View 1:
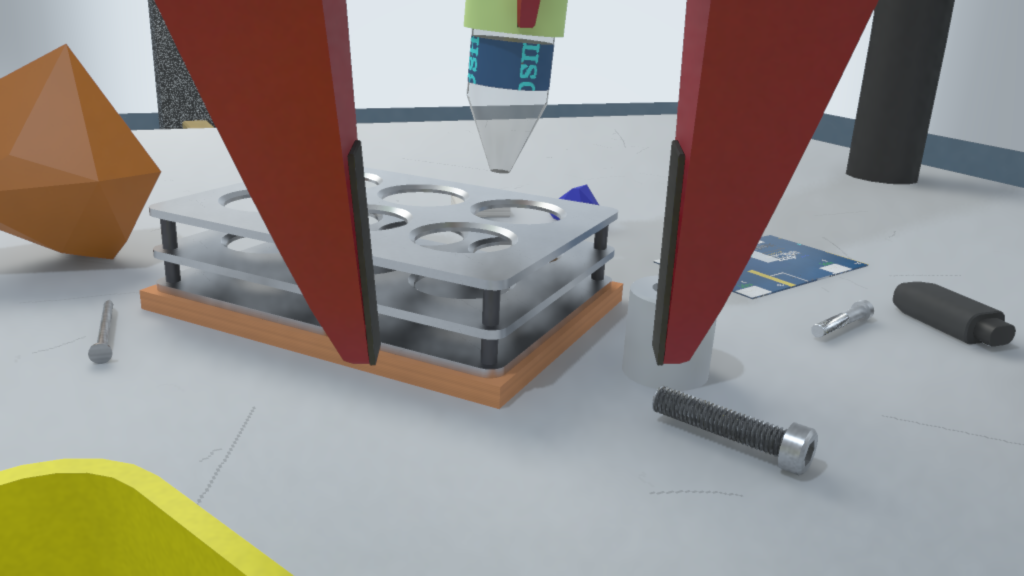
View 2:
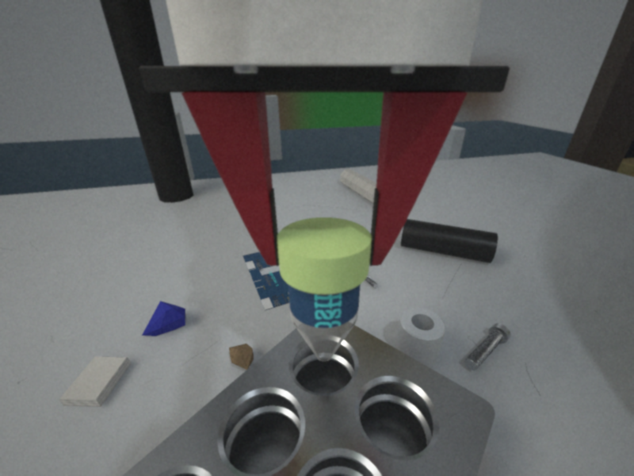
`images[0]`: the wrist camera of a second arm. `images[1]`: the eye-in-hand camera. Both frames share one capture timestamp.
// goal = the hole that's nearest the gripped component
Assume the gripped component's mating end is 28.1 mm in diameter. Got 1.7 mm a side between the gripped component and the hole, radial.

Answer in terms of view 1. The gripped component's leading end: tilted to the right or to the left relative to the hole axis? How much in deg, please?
3.0 degrees left
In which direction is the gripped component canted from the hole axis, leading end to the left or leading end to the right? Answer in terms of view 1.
left
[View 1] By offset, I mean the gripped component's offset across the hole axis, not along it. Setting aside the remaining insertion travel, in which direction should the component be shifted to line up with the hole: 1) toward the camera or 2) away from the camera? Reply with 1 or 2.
2
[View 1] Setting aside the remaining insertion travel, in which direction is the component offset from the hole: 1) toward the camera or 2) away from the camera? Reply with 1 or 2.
1
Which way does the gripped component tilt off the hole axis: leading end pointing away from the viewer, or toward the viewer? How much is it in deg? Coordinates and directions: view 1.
0.6 degrees toward
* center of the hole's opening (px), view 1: [518, 211]
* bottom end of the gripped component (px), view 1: [500, 171]
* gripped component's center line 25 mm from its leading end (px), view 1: [507, 99]
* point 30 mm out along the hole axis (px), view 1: [522, 127]
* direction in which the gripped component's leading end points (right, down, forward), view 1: [-0.10, 0.94, 0.33]
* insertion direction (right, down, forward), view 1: [-0.05, 0.94, 0.34]
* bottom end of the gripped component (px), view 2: [324, 355]
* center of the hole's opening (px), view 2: [323, 362]
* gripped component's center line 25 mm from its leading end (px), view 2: [324, 312]
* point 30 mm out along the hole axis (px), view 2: [323, 318]
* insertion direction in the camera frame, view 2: [0.00, 0.87, 0.50]
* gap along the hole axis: 14.6 mm
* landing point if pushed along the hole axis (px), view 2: [324, 375]
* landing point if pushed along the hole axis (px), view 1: [498, 211]
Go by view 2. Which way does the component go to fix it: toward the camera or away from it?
Away from the camera, 7.3 mm.
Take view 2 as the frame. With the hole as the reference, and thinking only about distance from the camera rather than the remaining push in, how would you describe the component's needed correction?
Further from the camera
